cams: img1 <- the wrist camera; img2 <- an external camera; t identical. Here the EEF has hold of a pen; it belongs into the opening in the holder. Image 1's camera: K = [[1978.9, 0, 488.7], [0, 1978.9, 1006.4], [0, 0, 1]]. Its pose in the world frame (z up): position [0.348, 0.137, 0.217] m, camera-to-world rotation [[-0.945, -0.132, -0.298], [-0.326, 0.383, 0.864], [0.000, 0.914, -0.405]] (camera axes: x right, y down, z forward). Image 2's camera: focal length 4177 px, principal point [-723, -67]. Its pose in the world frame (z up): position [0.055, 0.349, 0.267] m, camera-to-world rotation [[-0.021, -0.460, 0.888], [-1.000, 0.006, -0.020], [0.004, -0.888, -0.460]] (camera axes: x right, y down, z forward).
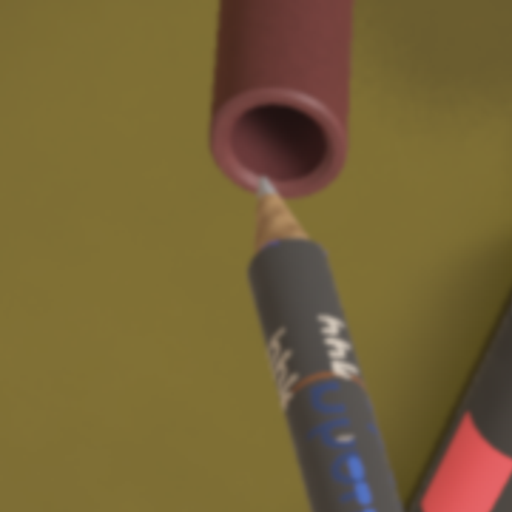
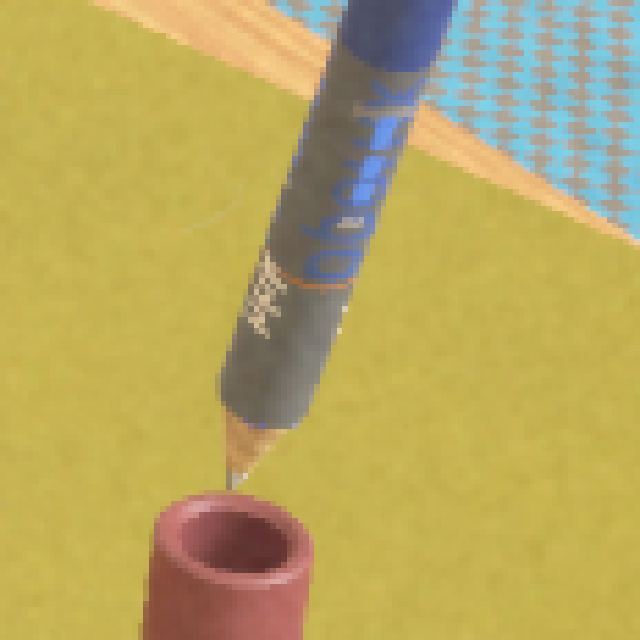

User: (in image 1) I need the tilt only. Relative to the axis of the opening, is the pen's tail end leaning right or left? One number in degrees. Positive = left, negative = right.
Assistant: -14

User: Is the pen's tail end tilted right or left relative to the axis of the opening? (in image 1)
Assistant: Right

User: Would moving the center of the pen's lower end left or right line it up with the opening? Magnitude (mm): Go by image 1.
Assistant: Right, 1.2 mm

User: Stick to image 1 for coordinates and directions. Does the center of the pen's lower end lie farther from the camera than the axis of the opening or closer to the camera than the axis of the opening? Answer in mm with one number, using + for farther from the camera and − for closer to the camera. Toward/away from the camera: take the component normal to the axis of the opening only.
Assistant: 0.3

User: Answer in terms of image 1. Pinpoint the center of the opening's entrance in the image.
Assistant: [278, 148]

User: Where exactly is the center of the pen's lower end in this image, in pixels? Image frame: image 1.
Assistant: [262, 181]

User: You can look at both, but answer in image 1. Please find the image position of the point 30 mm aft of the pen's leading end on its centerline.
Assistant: [336, 442]

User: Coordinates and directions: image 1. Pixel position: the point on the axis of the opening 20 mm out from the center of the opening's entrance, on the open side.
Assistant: [267, 320]

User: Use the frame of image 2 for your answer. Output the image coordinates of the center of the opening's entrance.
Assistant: [234, 535]

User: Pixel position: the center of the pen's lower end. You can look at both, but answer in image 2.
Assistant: [230, 487]

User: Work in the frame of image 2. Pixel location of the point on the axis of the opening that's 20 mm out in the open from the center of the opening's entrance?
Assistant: [263, 318]

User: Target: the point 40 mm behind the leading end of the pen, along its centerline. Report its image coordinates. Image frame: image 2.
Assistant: [361, 116]

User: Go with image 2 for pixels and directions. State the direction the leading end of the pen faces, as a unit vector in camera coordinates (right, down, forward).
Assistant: [-0.09, 0.75, 0.66]

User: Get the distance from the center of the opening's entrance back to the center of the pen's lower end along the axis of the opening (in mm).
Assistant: 3.8 mm

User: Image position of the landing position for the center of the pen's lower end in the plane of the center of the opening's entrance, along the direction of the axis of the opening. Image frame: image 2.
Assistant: [225, 527]

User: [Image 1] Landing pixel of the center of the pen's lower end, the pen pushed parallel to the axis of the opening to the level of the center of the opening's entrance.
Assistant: [264, 149]

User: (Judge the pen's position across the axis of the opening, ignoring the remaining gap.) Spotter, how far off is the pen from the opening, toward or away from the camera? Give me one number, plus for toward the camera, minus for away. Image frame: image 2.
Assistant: -0.9 mm

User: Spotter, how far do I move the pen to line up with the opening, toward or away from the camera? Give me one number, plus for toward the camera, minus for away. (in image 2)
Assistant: +0.9 mm
